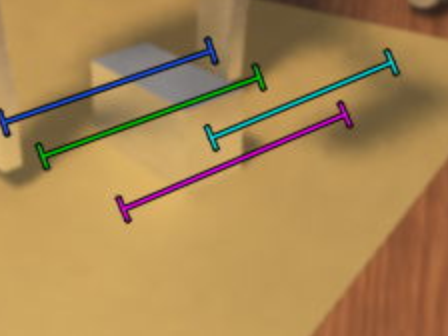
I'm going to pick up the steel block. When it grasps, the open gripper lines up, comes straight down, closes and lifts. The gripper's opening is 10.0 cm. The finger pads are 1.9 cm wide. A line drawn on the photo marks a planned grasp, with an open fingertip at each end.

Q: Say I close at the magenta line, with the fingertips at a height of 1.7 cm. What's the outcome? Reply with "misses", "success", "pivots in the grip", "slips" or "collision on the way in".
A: misses
